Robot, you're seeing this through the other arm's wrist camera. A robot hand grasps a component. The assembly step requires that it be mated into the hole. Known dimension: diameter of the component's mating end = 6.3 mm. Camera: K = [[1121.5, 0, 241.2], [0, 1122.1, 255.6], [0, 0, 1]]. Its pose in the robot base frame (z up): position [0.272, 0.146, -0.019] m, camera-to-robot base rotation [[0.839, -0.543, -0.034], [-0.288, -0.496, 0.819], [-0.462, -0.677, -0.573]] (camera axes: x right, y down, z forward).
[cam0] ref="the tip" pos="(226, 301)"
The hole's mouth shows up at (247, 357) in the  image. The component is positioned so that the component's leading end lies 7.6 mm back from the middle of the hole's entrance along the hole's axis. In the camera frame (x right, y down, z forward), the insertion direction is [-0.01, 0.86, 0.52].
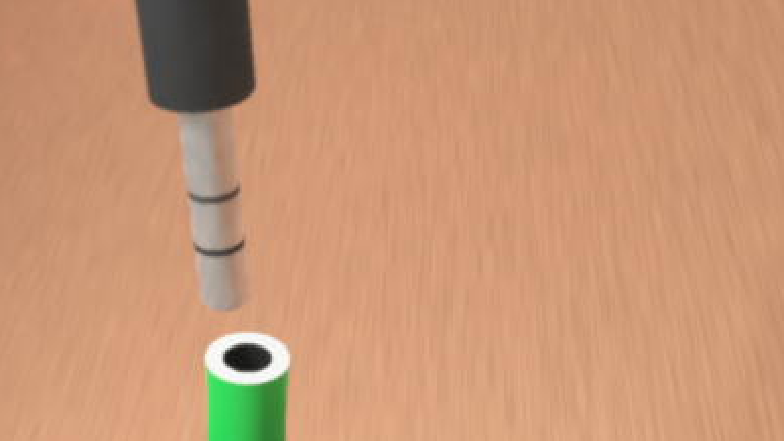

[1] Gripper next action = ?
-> Swing the component's rear end 5° right, pivoting on its tip. Shift the component 3 mm right and 2 mm closer to the camera. Then push it straight in.

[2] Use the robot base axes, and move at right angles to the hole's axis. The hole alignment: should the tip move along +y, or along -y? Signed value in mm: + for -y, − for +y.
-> 3

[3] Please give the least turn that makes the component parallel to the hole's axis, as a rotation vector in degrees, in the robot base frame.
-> [0, 6, 0]

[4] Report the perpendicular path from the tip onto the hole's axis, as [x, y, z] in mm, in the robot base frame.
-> [1.9, -2.5, -1.1]

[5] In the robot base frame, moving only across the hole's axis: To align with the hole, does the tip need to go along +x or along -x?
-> +x

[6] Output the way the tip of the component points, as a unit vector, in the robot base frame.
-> [-0.40, 0.00, -0.92]

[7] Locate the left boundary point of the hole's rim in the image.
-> (222, 357)

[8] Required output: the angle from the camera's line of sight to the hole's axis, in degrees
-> 54

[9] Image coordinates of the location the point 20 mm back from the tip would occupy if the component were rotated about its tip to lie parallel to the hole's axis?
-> (226, 162)

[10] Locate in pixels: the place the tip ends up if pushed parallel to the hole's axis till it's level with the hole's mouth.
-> (226, 349)

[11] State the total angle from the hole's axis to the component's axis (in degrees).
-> 6
